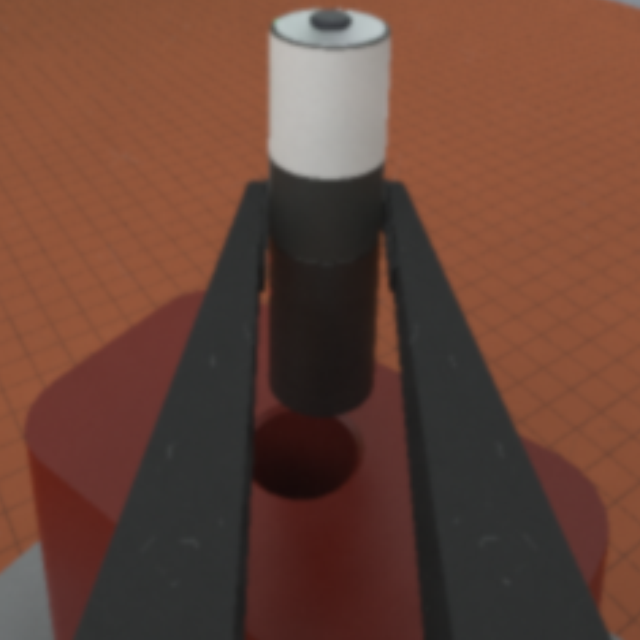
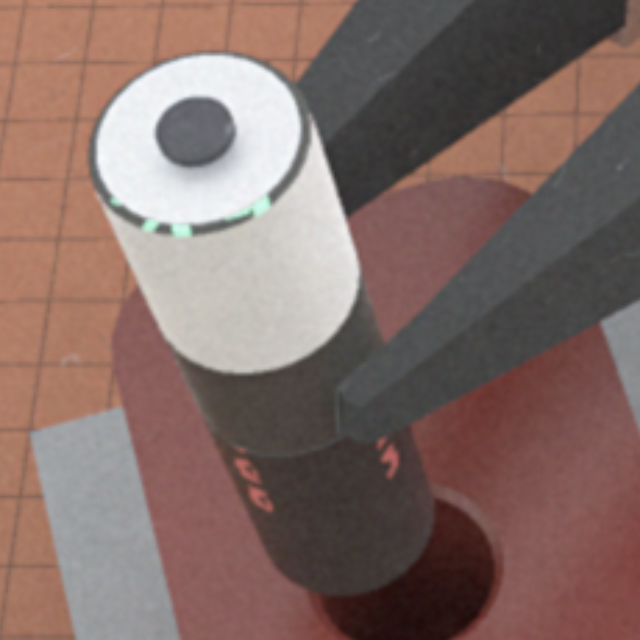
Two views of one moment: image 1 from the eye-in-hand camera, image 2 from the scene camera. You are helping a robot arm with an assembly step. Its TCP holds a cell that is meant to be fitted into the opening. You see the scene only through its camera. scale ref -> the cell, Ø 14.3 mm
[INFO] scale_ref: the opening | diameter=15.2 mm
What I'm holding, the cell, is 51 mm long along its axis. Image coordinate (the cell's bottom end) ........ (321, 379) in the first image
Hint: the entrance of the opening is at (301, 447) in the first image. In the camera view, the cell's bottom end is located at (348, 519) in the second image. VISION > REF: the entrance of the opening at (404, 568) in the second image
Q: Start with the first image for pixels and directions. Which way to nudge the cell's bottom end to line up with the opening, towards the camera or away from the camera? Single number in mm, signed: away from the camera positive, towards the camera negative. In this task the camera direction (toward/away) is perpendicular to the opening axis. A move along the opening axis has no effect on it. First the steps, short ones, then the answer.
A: The first image: leading end at (321, 379), opening at (301, 447)
The second image: leading end at (348, 519), opening at (404, 568)
Let g be the gap along the axis, d the offset away from the first image's camera, and s the offset to the right in the first image
s ≈ 2.7 mm
In the first image it looks 7.9 mm out along the axis: 0.7 g + 0.71 d - 0.01 s = 7.9
In the second image it looks 5.1 mm out along the axis: 0.47 g - 0.56 d + 0.68 s = 5.1
Solving: g = 9.3 mm, d = 2.0 mm
Answer: -2.0
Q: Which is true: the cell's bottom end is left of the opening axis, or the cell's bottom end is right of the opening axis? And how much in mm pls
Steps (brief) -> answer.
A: Leading end at (321, 379), opening at (301, 447)
Gap along the axis ≈ 9.2 mm
Pushed straight in, it lands at (321, 434)
Its miss has a component of 20.1 px right
Scale that way ≈ 7.35 px/mm
Offset = 20.1 / 7.35 = 2.7 mm
Answer: Right, 2.7 mm
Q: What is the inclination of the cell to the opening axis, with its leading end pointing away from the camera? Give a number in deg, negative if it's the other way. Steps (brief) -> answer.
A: If it were straight, the cell would be seen about 48° from end-on
It's seen about 49° from end-on
Its tail end leans 49 - 48 = 1° away from the camera, so its leading end points towards the camera
Answer: -1
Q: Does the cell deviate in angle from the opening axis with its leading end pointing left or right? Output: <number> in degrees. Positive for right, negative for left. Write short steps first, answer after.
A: Leading end at (321, 379)
50 mm back along its center line: (330, 25)
If it were straight, that would be at (316, 28)
The difference has a component of 14.2 px right
At about 8.53 px/mm, that's 14.2 / 8.53 = 1.7 mm
Its tail end leans asin(1.7 / 50) = 2° that way, so its leading end points left
Answer: -2
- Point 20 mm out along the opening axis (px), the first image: (299, 322)
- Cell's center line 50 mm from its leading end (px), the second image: (197, 137)
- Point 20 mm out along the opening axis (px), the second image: (371, 449)
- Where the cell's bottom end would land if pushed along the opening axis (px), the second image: (364, 570)
